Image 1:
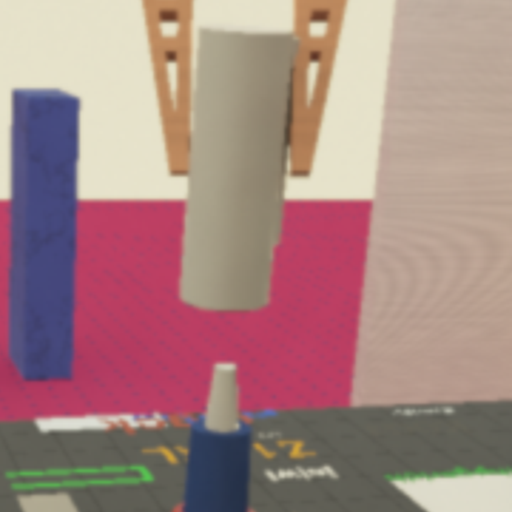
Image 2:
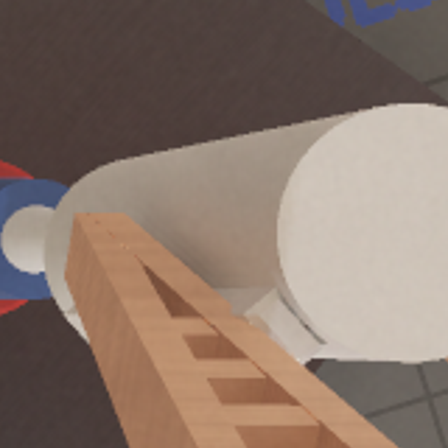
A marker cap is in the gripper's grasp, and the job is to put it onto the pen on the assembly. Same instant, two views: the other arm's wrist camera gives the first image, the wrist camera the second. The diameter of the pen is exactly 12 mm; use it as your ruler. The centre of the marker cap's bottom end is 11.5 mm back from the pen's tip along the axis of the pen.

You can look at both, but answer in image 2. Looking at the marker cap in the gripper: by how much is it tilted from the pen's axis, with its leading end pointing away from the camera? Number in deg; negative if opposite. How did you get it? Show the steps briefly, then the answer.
If it were straight, the marker cap would be seen about 20° from end-on
It's seen about 19° from end-on
Its back end leans 20 - 19 = 1° toward the camera, so its leading end points away from the camera
=> 1

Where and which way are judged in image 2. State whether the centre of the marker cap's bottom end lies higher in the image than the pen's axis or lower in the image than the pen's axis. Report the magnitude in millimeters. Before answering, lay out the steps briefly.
Leading end at [140, 254], pen at [77, 239]
Gap along the axis ≈ 11.5 mm
Pushed straight on, it lands at [90, 252]
Its miss has a component of 12.3 px down in the image
Scale that way ≈ 11.82 px/mm
Offset = 12.3 / 11.82 = 1.0 mm
=> lower, 1.0 mm

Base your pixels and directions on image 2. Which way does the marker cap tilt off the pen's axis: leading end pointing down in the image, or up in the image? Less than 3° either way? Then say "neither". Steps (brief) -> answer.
Leading end at [140, 254]
30 mm back along its center line: [304, 241]
If it were straight, that would be at [309, 259]
The difference has a component of 18.2 px up in the image
At about 15.28 px/mm, that's 18.2 / 15.28 = 1.2 mm
Its back end leans asin(1.2 / 30) = 2° that way, so its leading end points down in the image
=> neither

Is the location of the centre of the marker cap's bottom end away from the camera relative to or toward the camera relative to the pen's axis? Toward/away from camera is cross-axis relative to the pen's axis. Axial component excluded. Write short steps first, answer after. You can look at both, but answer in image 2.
Image 2: leading end at [140, 254], pen at [77, 239]
Image 1: leading end at [223, 299], pen at [225, 366]
Let g be the gap along the axis, d the offset away from image 2's camera, and s the offset downward in image 2
s ≈ 1.0 mm
In image 2 it looks 4.7 mm out along the axis: 0.31 g + 0.95 d - 0.01 s = 4.7
In image 1 it looks 11.4 mm out along the axis: 0.96 g + 0.27 s = 11.4
Solving: g = 11.6 mm, d = 1.2 mm
=> away
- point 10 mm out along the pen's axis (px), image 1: [229, 310]
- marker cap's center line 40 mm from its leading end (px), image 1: [243, 57]
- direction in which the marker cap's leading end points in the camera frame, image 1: [-0.05, 0.92, 0.40]
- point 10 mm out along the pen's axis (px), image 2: [119, 240]
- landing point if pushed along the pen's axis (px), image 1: [219, 364]

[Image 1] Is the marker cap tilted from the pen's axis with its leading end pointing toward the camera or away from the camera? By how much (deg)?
away, 2°
